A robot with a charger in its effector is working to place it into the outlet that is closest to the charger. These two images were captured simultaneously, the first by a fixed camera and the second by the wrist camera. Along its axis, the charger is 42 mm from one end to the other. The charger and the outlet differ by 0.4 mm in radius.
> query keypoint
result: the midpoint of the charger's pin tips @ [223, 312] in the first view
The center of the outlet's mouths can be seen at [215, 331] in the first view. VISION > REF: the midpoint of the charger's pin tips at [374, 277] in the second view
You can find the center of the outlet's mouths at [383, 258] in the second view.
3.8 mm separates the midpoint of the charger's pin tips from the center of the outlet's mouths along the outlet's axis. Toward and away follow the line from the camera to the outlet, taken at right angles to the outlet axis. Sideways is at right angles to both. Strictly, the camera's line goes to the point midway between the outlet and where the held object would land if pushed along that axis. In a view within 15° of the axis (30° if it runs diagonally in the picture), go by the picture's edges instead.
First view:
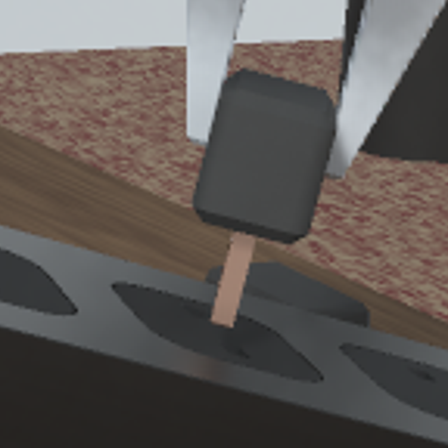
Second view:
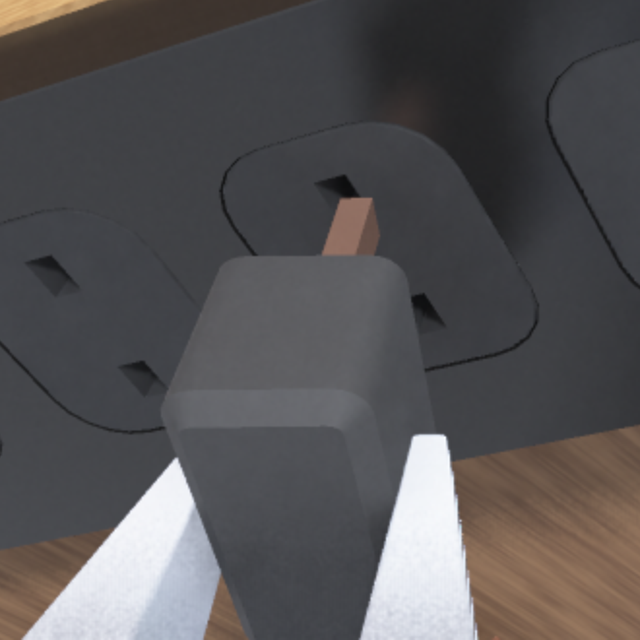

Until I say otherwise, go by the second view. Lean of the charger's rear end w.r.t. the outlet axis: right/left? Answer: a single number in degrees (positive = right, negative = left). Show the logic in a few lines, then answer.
Leading end at [374, 277]
30 mm back along its center line: [324, 459]
If it were straight, that would be at [301, 458]
The difference has a component of 21.8 px right
At about 8.93 px/mm, that's 21.8 / 8.93 = 2.4 mm
Its rear end leans asin(2.4 / 30) = 5° that way, so its leading end points left
Answer: 5
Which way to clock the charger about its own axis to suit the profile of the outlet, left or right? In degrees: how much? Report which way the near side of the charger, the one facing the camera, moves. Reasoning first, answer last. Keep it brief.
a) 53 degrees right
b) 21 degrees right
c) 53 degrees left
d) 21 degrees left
Across its leading end, its midline runs from [359, 277] to [389, 277]
Matched to the outlet, that would run from [361, 281] to [387, 273]
So it's rolled about 21° right
Answer: d
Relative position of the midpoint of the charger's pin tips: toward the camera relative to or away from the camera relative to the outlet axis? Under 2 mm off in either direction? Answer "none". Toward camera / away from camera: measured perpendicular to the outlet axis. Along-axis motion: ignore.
none
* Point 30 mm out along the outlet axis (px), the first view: [271, 178]
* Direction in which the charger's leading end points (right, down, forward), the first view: [-0.25, 0.95, 0.16]
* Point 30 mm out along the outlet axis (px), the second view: [313, 432]
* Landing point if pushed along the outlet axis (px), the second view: [382, 257]
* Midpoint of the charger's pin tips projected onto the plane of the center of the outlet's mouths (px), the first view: [216, 331]
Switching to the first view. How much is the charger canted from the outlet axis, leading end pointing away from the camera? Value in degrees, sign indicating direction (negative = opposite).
0
